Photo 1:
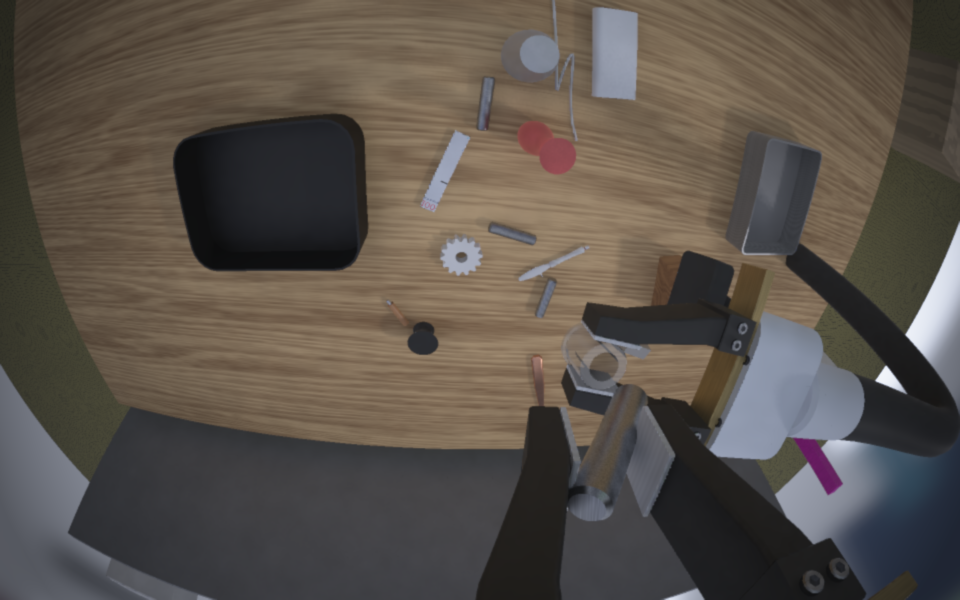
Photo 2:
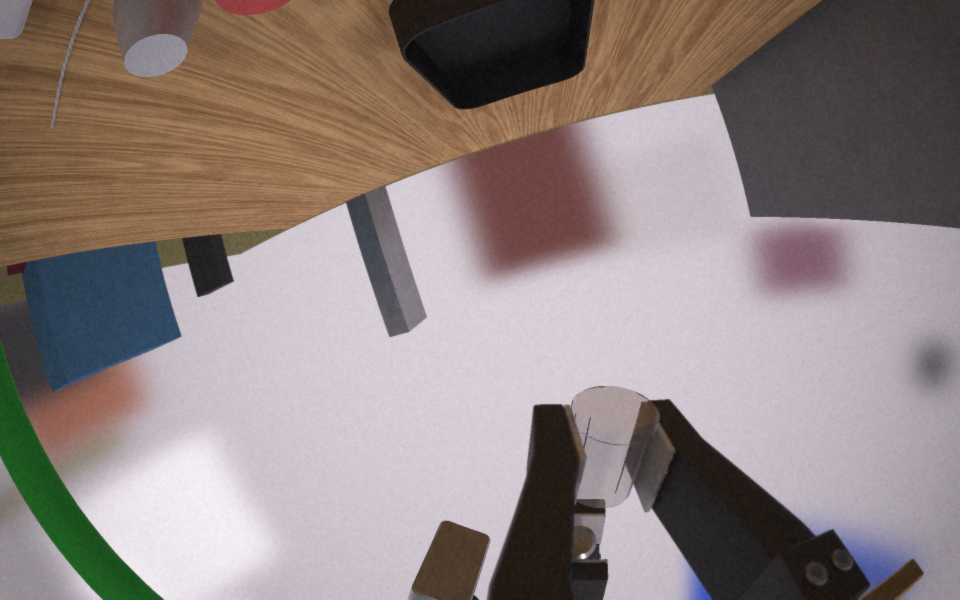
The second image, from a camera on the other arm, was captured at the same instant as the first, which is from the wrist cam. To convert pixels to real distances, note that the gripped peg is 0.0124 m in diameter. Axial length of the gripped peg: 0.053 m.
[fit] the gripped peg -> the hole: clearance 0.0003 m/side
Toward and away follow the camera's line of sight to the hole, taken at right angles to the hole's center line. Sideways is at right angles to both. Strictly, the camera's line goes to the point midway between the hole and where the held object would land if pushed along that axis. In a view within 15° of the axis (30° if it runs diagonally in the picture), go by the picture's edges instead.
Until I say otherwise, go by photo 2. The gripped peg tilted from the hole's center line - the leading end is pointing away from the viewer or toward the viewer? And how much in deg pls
33 deg toward
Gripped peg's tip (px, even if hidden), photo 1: (630, 397)
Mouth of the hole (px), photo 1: (604, 367)
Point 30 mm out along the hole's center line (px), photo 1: (632, 400)
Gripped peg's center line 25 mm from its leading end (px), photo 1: (615, 439)
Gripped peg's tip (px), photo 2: (578, 541)
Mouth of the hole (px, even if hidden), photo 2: (596, 484)
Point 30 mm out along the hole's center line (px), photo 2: (577, 545)
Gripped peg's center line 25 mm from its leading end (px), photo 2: (576, 548)
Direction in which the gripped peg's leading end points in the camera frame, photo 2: [-0.18, -0.67, -0.72]
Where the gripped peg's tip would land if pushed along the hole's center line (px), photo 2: (596, 484)
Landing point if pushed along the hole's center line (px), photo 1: (604, 366)
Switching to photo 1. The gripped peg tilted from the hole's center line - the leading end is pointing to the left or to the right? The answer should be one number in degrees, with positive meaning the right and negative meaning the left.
+27
